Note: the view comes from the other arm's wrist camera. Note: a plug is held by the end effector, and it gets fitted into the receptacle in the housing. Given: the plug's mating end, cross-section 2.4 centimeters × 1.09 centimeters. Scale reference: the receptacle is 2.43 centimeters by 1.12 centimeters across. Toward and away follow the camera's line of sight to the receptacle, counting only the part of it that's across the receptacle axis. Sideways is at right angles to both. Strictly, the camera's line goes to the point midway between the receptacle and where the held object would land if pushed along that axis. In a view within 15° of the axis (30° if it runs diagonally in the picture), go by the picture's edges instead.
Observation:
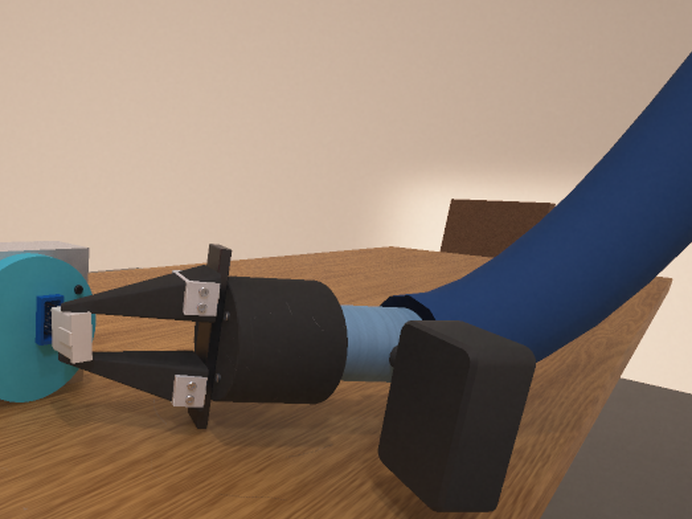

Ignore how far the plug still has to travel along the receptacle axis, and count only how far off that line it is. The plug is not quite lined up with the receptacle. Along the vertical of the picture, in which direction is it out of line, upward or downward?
Downward

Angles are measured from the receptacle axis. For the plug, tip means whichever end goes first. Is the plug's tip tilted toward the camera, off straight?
No.

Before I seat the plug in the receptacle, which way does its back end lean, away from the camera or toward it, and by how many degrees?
Toward the camera, by 10 degrees.

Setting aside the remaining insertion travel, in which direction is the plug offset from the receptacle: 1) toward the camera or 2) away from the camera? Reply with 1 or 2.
1

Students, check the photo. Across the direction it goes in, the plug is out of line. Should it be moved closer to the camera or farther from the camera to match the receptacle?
Farther
